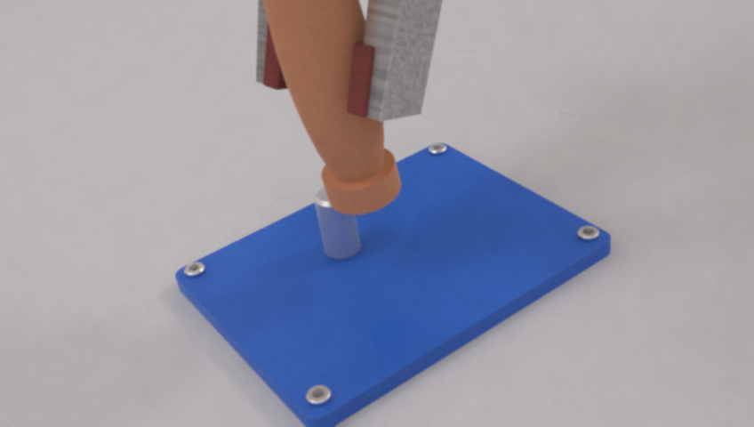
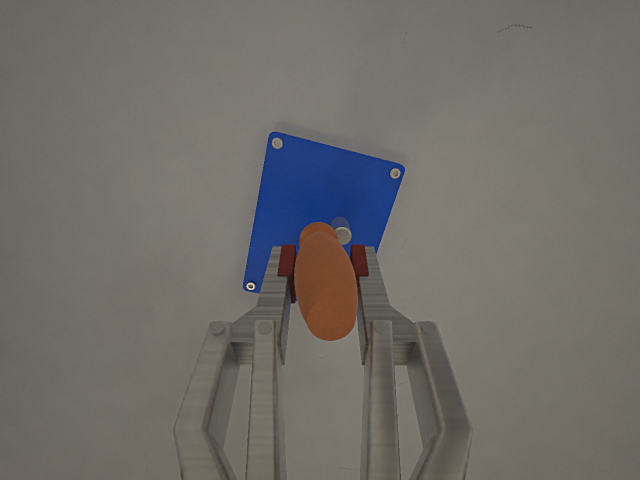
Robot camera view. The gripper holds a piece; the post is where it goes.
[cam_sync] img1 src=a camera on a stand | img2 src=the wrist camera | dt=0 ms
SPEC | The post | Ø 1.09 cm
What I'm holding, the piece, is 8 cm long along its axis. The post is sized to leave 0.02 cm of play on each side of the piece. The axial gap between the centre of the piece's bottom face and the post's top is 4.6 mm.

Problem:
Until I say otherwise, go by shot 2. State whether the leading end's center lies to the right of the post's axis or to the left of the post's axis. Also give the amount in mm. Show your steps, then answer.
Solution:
Leading end at (318, 240), post at (341, 236)
Gap along the axis ≈ 4.6 mm
Pushed straight on, it lands at (318, 237)
Its miss has a component of 23.4 px left
Scale that way ≈ 1.81 px/mm
Offset = 23.4 / 1.81 = 12.9 mm
=> left, 12.9 mm
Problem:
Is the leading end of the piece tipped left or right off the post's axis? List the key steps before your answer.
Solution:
Leading end at (318, 240)
50 mm back along its center line: (324, 277)
If it were straight, that would be at (318, 289)
The difference has a component of 7.3 px right
At about 2.62 px/mm, that's 7.3 / 2.62 = 2.8 mm
Its tail end leans asin(2.8 / 50) = 3° that way, so its leading end points left
=> left
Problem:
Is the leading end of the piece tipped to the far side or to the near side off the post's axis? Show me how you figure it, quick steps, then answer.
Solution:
If it were straight, the piece would be seen about 22° from end-on
It's seen about 17° from end-on
Its tail end leans 22 - 17 = 5° to the near side, so its leading end points to the far side
=> far side
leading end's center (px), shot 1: (364, 192)
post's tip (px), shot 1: (332, 193)
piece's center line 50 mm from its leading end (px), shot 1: (318, 28)
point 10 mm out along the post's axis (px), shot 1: (327, 163)
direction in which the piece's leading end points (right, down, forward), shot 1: [0.22, 0.78, 0.58]
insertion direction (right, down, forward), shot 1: [0.12, 0.82, 0.56]
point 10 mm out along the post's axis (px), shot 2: (343, 243)
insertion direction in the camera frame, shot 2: [-0.02, -0.37, 0.93]
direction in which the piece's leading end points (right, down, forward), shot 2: [-0.06, -0.28, 0.96]
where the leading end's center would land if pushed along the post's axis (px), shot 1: (367, 205)
